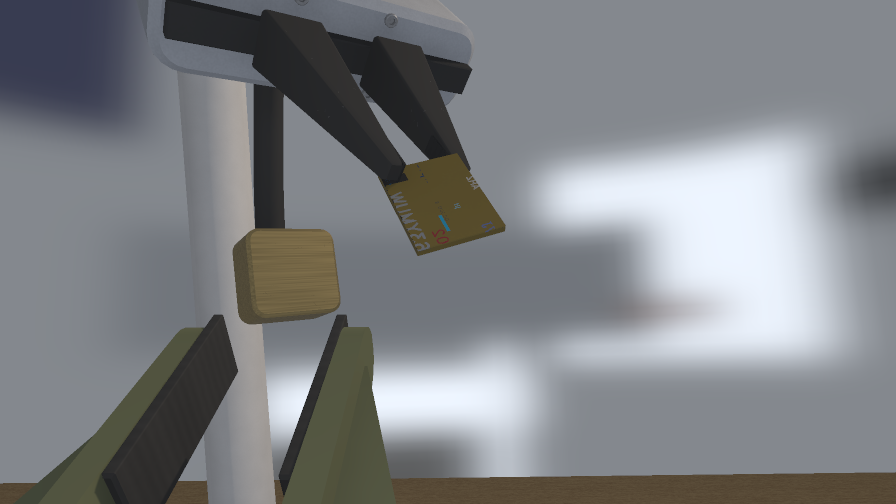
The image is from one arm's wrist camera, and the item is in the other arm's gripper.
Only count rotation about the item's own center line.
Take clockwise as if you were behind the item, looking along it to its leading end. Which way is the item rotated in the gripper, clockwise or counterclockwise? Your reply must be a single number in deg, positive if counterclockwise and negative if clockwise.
-23.3
